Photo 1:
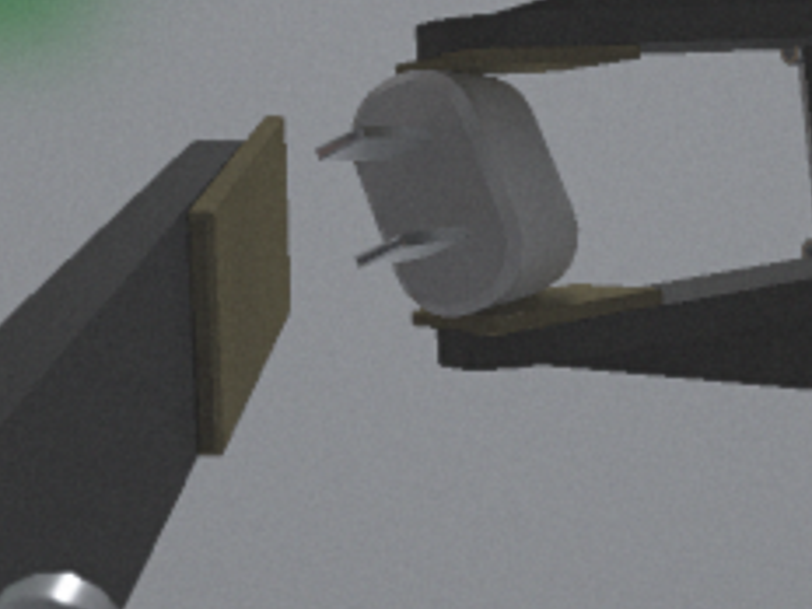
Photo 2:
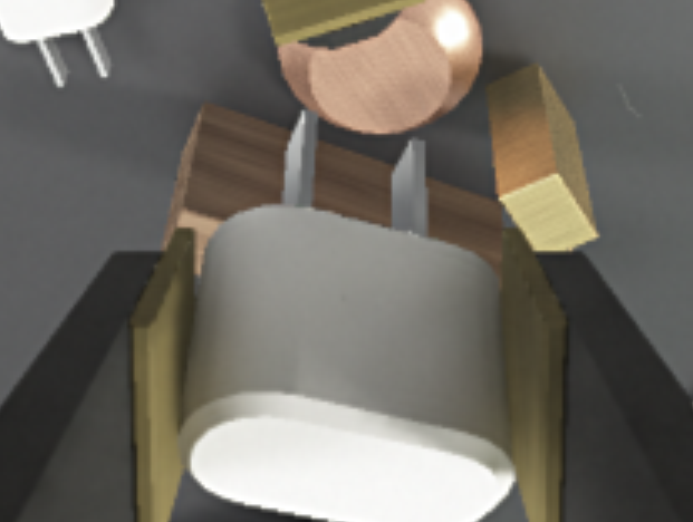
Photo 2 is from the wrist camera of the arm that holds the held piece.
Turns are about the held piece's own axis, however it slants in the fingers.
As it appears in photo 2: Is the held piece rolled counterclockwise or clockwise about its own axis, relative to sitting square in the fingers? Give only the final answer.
clockwise
